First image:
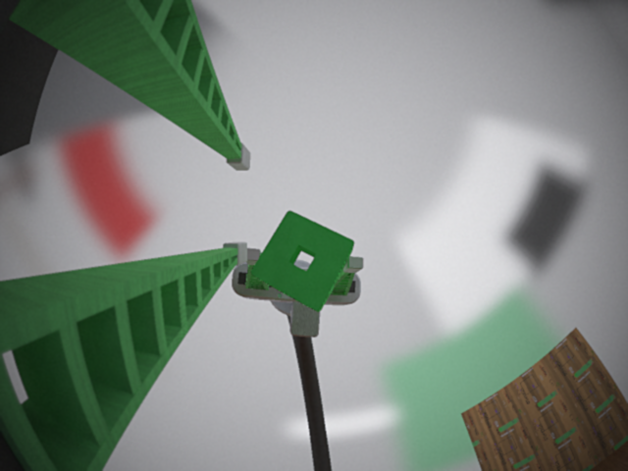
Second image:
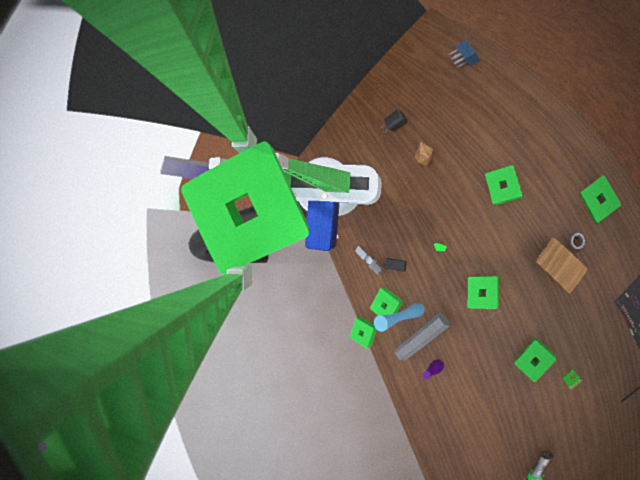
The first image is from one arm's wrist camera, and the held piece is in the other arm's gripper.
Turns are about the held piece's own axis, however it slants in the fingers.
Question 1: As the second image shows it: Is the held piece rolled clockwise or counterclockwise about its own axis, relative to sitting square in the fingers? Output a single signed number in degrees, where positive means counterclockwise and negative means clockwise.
+25
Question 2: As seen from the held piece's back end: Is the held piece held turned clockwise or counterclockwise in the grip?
Counterclockwise
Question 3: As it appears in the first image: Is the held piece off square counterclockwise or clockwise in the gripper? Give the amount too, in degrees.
Clockwise, 25°
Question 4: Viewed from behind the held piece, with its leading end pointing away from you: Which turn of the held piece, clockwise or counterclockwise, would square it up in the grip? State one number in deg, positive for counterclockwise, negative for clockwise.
-25
